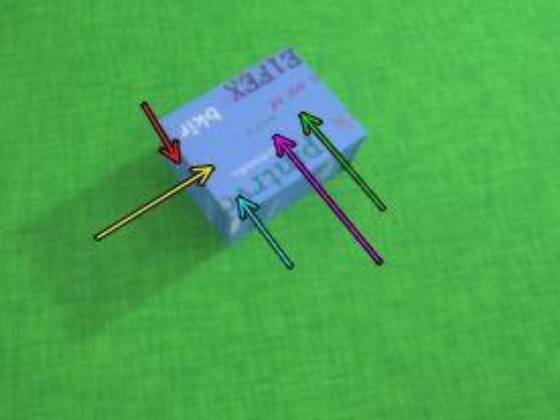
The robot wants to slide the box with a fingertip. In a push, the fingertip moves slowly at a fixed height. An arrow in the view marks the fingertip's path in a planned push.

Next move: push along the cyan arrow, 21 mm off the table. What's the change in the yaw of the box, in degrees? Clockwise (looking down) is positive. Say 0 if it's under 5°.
15

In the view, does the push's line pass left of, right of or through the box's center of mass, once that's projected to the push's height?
Left of it

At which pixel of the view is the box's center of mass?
(258, 146)

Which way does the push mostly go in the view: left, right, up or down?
up

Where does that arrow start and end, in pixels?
From (290, 266) to (239, 199)
